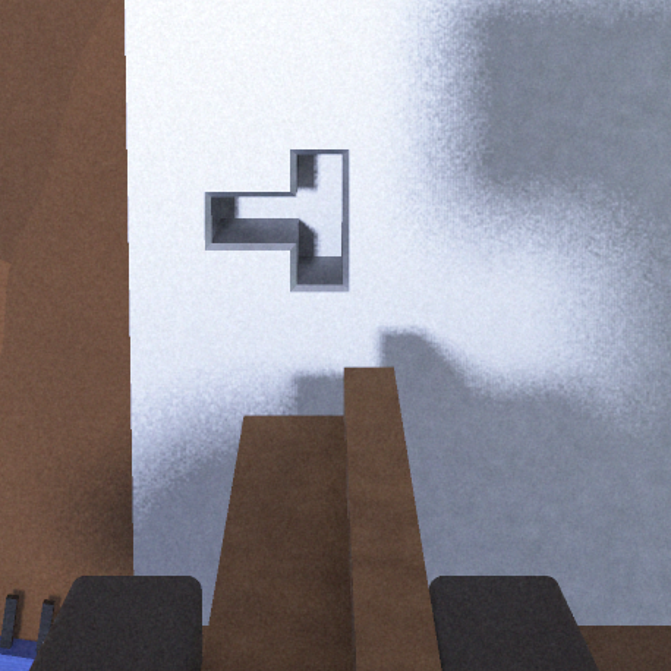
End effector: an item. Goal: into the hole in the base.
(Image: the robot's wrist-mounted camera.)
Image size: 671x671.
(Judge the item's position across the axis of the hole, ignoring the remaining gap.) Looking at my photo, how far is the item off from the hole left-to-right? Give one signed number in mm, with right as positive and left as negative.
+5.0 mm
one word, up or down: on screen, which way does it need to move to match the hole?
up
